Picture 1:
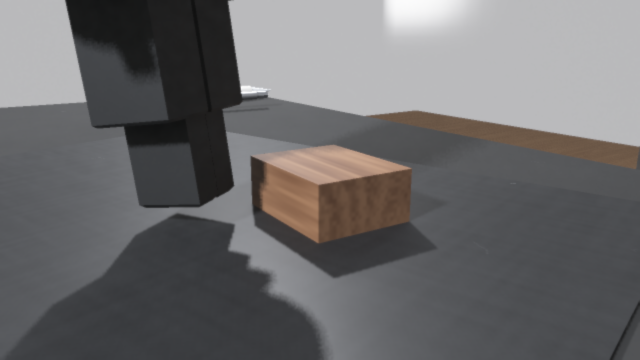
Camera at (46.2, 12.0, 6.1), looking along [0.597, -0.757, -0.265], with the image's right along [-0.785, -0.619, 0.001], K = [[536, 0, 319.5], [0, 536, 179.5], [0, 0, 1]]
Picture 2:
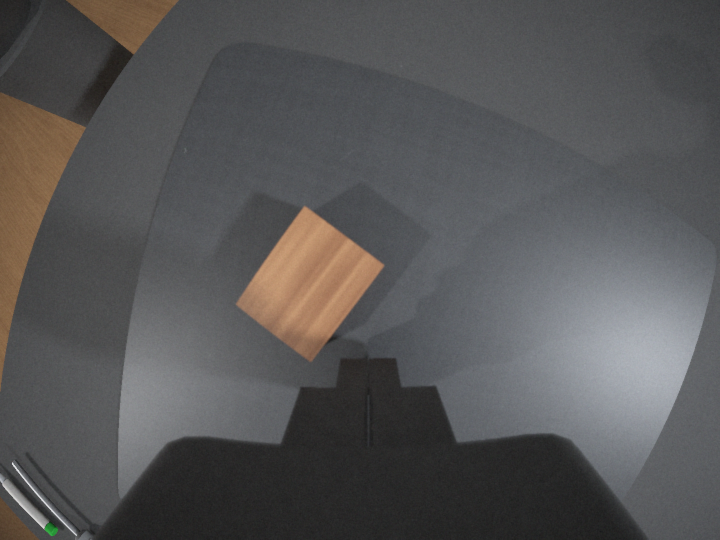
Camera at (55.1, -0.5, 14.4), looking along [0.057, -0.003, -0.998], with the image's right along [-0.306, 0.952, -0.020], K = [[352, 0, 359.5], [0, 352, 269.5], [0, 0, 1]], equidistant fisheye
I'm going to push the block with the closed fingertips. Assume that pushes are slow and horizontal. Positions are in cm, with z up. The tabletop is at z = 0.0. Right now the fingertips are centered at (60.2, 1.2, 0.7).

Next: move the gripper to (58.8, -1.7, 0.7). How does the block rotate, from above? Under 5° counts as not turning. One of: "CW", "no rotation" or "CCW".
CW
